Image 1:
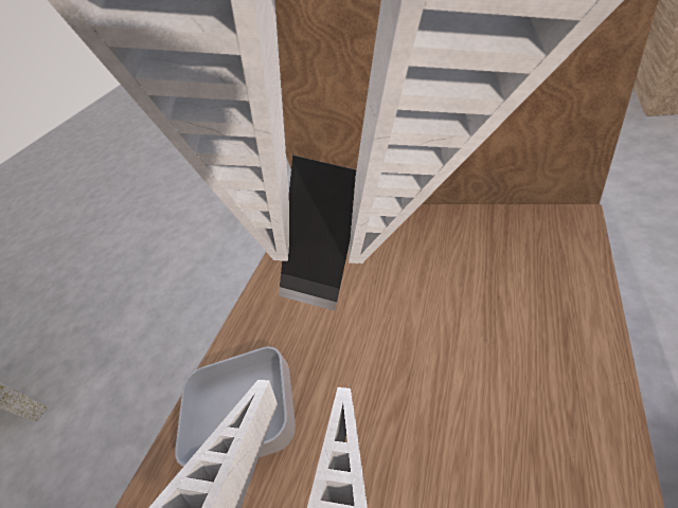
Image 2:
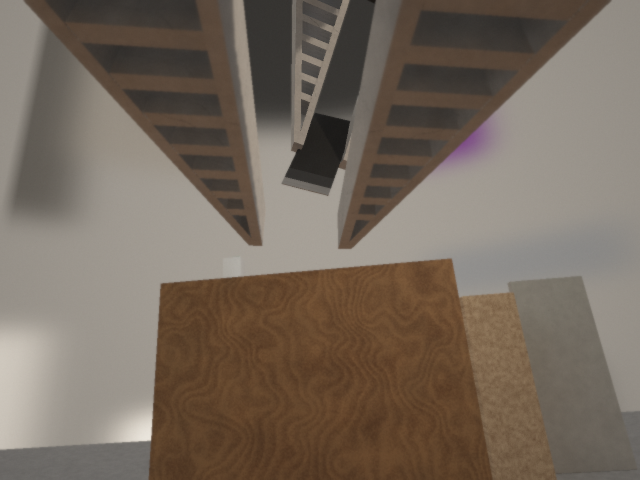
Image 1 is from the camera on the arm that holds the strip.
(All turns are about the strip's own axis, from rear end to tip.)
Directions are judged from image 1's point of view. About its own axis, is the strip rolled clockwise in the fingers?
yes
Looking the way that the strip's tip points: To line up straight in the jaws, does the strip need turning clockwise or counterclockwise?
counterclockwise
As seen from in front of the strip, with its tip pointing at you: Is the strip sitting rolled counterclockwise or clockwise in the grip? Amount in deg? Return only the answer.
counterclockwise, 14 degrees
